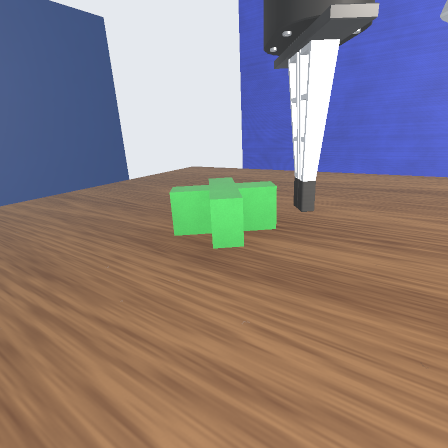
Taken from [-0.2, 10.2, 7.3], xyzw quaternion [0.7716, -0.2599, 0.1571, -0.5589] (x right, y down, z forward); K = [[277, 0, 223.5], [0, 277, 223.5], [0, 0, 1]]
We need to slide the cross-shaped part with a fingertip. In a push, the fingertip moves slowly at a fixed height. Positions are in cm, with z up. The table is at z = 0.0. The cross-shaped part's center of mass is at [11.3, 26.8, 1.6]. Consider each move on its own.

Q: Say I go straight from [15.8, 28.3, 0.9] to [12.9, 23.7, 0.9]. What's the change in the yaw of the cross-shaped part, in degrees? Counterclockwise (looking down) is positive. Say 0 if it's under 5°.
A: -43

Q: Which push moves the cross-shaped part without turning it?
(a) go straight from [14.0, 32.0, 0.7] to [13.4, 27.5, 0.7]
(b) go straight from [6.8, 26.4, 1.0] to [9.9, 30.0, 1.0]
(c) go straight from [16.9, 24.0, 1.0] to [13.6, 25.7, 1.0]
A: (c)

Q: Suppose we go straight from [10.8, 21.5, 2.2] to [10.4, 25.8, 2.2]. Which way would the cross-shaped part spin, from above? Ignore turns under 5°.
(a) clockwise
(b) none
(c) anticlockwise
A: a

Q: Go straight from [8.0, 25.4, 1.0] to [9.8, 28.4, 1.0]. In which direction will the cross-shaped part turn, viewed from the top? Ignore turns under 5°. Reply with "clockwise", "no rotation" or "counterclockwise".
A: clockwise
